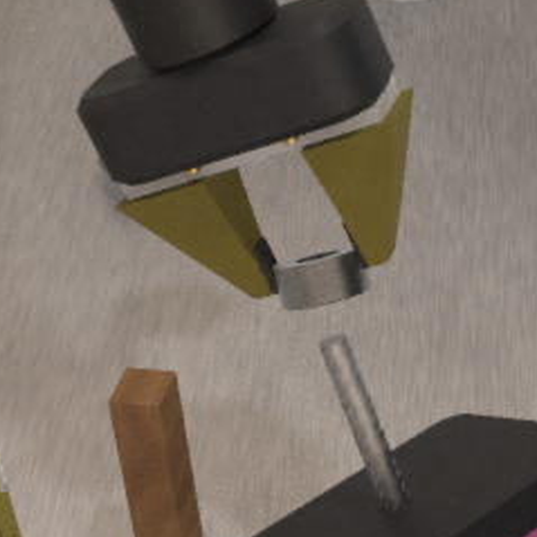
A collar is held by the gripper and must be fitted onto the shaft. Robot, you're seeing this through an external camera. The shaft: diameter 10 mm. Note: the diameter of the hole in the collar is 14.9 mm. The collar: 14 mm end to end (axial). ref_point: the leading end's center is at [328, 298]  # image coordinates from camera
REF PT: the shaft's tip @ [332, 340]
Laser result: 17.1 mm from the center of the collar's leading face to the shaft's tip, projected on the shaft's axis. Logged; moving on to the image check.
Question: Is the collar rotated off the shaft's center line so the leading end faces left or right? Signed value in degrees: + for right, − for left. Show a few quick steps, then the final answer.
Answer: Leading end at [328, 298]
10 mm back along its center line: [320, 268]
If it were straight, that would be at [317, 269]
The difference has a component of 3.2 px right
At about 3.13 px/mm, that's 3.2 / 3.13 = 1.0 mm
Its rear end leans asin(1.0 / 10) = 6° that way, so its leading end points left
=> -6
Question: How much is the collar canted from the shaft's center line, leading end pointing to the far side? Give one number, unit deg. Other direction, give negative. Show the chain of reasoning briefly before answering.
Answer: If it were straight, the collar would be seen about 76° from end-on
It's seen about 83° from end-on
Its rear end leans 83 - 76 = 7° to the far side, so its leading end points to the near side
=> -7
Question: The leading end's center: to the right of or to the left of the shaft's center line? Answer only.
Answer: right
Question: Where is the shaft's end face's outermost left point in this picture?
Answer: [318, 345]
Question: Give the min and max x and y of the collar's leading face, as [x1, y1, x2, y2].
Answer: [283, 285, 372, 311]
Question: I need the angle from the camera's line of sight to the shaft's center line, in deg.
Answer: 74
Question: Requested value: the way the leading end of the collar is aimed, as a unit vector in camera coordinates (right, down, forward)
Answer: [0.23, 0.95, 0.22]
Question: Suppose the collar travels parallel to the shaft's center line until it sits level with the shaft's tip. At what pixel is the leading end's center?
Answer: [346, 346]
